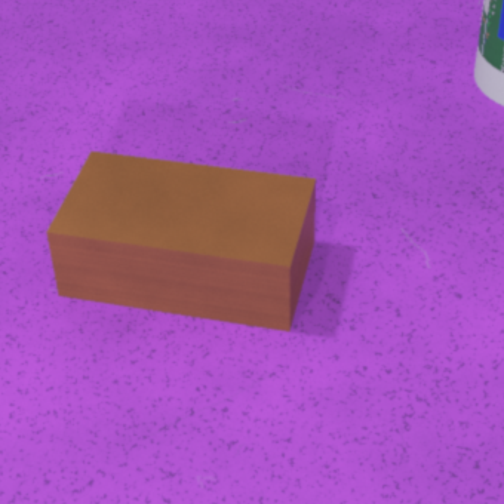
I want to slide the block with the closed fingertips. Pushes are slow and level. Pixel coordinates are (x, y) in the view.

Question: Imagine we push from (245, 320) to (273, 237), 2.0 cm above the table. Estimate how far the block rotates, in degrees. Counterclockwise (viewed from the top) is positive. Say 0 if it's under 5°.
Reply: 30
